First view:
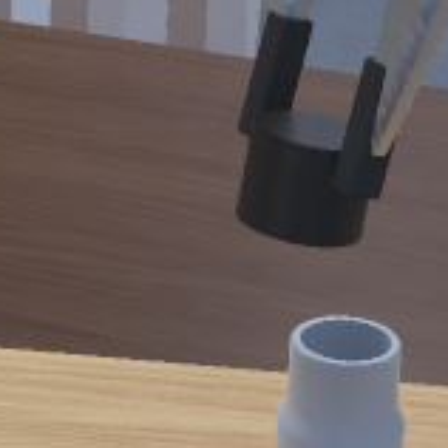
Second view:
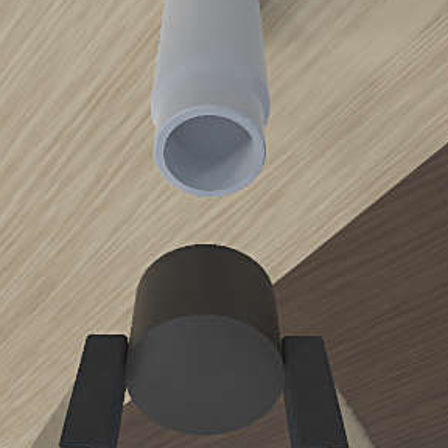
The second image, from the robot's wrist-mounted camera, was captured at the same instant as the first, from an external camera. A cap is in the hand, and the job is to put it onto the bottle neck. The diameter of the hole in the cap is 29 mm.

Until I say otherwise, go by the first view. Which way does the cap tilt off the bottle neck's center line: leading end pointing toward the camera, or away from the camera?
toward

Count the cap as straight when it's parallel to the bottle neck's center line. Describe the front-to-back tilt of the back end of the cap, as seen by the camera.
Leaning away from the camera

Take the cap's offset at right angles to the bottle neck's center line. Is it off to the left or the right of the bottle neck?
left

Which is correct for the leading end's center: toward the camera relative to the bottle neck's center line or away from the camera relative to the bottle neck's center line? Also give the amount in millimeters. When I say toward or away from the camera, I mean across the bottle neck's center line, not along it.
toward, 10 mm

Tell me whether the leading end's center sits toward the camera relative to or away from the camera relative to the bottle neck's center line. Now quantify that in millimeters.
toward, 10 mm

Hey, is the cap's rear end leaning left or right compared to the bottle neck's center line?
right
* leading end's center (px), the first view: (298, 224)
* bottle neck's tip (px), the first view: (346, 339)
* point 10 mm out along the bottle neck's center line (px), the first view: (348, 303)
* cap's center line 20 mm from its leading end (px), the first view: (313, 146)
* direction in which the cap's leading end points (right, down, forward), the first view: [-0.18, 0.98, 0.10]
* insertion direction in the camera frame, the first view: [-0.05, 0.98, 0.18]
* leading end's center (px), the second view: (205, 301)
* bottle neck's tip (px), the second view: (209, 154)
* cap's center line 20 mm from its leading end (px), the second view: (204, 362)
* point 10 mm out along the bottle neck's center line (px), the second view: (209, 178)
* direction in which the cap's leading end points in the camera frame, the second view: [0.00, -0.47, 0.88]
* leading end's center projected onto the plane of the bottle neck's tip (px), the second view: (207, 206)
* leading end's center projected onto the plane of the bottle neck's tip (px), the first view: (290, 353)

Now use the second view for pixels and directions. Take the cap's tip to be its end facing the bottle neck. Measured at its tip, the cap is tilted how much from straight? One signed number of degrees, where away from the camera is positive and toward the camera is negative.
+9°

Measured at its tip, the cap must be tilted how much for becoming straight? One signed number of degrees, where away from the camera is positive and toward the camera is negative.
-9°
